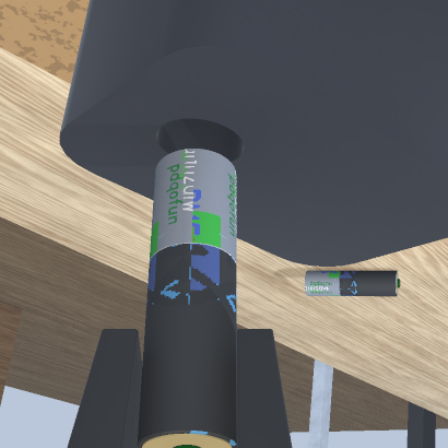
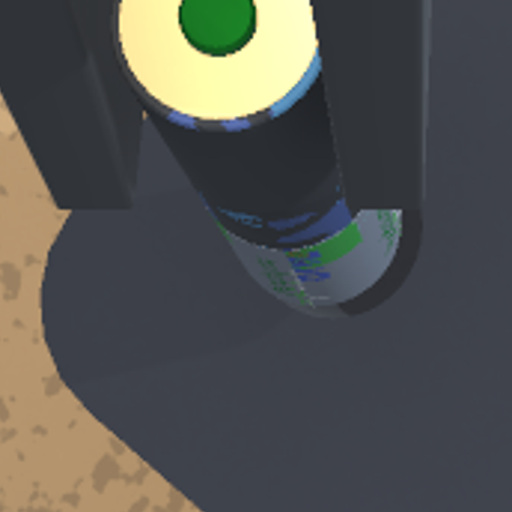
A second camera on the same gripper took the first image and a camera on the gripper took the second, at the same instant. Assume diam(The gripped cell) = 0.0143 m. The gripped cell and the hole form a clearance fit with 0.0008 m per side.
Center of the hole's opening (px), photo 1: [200, 143]
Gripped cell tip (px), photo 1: [196, 173]
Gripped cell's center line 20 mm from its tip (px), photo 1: [192, 270]
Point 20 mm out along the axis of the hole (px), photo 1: [185, 245]
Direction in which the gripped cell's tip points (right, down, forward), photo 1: [-0.01, -0.87, 0.50]
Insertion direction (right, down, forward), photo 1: [0.10, -0.93, 0.34]
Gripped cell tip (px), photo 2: [317, 224]
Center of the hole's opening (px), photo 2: [333, 226]
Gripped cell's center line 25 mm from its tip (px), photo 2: [275, 136]
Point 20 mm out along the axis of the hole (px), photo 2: [274, 205]
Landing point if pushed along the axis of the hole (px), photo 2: [333, 230]
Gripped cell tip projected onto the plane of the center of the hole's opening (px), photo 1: [200, 143]

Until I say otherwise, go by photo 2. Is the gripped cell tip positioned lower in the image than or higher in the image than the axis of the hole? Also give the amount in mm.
0.3 mm lower

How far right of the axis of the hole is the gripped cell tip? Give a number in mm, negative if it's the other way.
0.0

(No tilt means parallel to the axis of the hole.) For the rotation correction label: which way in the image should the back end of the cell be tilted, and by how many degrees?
Left, 6°

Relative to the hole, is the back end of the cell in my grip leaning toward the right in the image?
Yes

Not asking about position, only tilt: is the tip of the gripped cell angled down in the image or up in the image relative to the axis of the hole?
Down

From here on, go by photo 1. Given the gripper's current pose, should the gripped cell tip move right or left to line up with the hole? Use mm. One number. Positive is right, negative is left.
-0.1
